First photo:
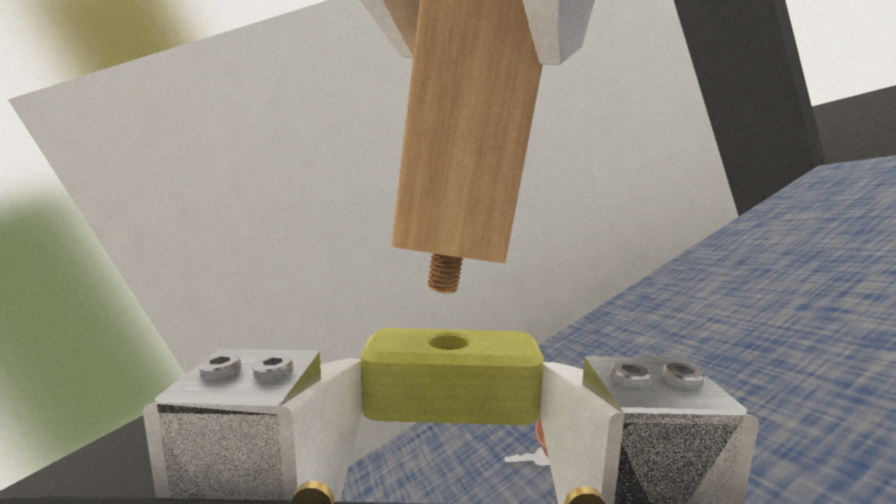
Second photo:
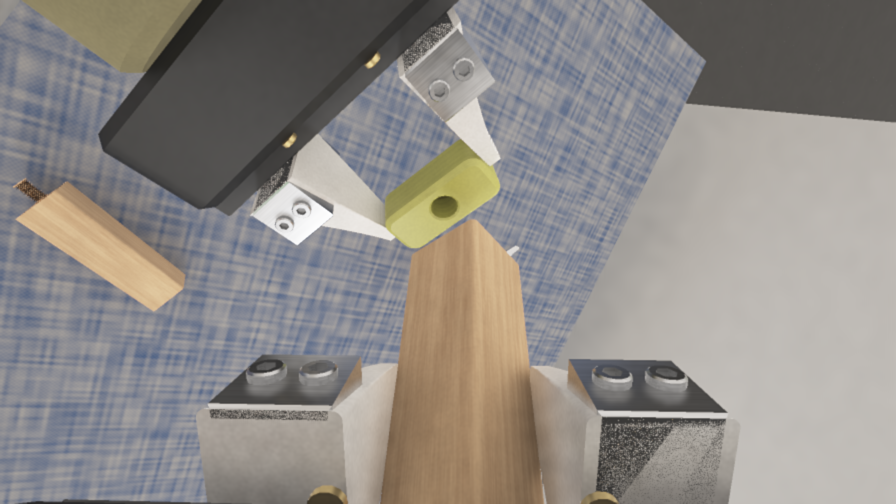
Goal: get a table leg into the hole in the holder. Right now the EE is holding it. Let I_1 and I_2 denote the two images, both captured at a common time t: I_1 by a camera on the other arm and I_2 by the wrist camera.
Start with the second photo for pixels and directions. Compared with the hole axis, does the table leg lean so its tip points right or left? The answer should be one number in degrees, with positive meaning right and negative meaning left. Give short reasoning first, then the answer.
Tip at [465, 236]
50 mm back along its center line: [464, 364]
If it were straight, that would be at [496, 362]
The difference has a component of 31.8 px left
At about 3.97 px/mm, that's 31.8 / 3.97 = 8.0 mm
Its back end leans asin(8.0 / 50) = 9° that way, so its tip points right
So: +9
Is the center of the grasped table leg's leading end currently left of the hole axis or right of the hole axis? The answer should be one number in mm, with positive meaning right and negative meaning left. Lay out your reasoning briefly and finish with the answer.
Tip at [465, 236], hole at [444, 208]
Gap along the axis ≈ 11.1 mm
Pushed straight in, it lands at [460, 216]
Its miss has a component of 14.0 px right
Scale that way ≈ 2.85 px/mm
Offset = 14.0 / 2.85 = 4.9 mm
So: +4.9
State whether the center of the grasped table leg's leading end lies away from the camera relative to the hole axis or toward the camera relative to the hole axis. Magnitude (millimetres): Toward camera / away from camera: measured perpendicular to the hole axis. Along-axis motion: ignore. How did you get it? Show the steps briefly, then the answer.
The second photo: tip at [465, 236], hole at [444, 208]
The first photo: tip at [442, 287], hole at [448, 340]
Let g be the gap along the axis, d the offset away from the second photo's camera, and s the offset to the right in the second photo
s ≈ 4.9 mm
In the second photo it looks 10.7 mm out along the axis: 0.59 g + 0.81 d - 0.02 s = 10.7
In the first photo it looks 13.0 mm out along the axis: 0.92 g + 0.34 d + 0.18 s = 13.0
Solving: g = 11.3 mm, d = 5.1 mm
So: Away, 5.1 mm
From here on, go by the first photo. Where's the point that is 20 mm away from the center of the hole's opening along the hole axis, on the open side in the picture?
[450, 258]
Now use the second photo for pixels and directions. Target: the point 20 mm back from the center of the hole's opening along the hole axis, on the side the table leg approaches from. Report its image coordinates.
[452, 245]
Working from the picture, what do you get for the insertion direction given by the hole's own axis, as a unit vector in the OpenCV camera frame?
[-0.14, -0.68, 0.72]
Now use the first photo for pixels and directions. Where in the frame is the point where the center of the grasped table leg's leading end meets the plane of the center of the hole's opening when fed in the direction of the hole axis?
[441, 329]
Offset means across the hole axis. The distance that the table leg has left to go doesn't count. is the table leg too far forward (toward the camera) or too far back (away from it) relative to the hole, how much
too far back, 7.0 mm
